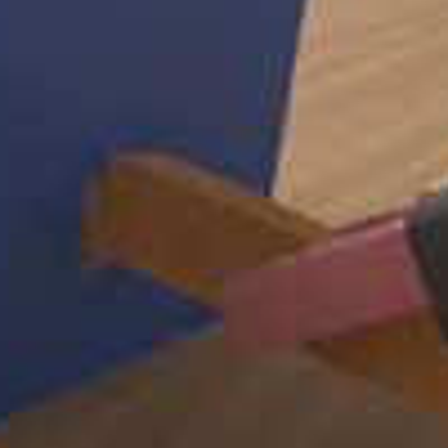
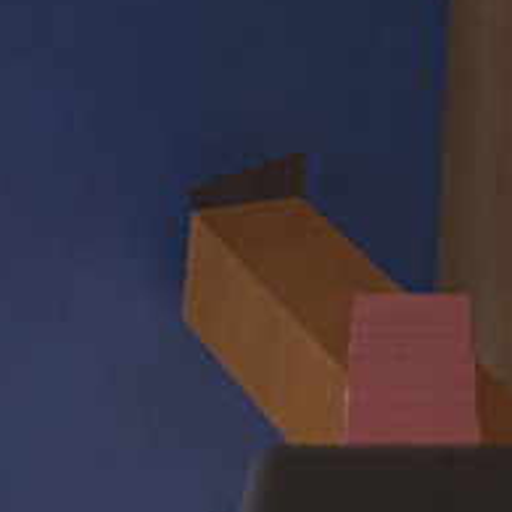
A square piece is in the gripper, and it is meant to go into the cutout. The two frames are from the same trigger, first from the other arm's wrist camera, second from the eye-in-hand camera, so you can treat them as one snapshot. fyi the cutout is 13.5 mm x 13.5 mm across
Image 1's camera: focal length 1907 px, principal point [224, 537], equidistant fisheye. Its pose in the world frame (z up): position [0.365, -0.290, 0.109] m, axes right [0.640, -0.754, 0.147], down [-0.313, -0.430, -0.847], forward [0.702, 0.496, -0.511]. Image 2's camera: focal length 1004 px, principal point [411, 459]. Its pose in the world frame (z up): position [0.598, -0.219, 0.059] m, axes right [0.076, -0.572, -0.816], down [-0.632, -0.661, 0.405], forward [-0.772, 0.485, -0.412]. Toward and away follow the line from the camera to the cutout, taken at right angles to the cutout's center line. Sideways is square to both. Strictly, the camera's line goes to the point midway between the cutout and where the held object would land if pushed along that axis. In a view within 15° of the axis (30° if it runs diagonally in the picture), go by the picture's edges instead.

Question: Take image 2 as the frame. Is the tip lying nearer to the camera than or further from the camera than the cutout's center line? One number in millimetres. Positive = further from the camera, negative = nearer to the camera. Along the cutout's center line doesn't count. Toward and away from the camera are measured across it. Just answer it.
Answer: -1.3
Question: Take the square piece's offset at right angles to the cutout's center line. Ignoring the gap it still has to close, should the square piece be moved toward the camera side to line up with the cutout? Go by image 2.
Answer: No
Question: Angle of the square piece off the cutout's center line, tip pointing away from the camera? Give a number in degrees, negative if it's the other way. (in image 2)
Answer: -3
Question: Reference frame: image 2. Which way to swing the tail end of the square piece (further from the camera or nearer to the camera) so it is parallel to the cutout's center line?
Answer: Nearer
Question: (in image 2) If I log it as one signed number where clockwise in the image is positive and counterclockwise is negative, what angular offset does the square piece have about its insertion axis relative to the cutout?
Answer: 12°
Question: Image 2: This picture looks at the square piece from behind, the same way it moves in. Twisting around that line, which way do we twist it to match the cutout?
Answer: Counterclockwise.
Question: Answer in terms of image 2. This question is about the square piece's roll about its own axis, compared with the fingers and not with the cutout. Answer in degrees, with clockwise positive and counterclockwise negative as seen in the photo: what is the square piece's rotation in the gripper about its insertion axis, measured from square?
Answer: +13°
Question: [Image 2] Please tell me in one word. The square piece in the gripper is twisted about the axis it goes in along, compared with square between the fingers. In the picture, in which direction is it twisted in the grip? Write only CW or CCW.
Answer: CW
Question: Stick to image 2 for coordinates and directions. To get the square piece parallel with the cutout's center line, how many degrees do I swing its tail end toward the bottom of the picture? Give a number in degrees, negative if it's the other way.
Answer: -1
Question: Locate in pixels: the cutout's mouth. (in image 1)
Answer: [111, 219]
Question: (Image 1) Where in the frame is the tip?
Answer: [122, 197]
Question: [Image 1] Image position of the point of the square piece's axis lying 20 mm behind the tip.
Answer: [249, 255]
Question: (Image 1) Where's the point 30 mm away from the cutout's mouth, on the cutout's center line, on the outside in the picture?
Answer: [312, 300]
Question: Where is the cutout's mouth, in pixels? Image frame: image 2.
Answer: [260, 227]
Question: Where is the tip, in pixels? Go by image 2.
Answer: [237, 253]
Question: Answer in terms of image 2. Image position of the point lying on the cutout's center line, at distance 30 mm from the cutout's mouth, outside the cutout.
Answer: [435, 394]
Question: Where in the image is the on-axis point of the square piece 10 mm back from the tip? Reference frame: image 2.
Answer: [290, 309]
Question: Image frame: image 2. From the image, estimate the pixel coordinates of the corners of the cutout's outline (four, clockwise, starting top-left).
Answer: [190, 188], [314, 148], [320, 261], [208, 303]
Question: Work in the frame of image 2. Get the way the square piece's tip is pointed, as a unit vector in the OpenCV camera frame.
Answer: [-0.59, -0.63, 0.51]
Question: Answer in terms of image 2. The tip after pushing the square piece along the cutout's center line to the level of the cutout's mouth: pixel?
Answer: [229, 245]
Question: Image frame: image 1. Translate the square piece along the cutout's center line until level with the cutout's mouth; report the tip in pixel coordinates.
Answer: [111, 193]
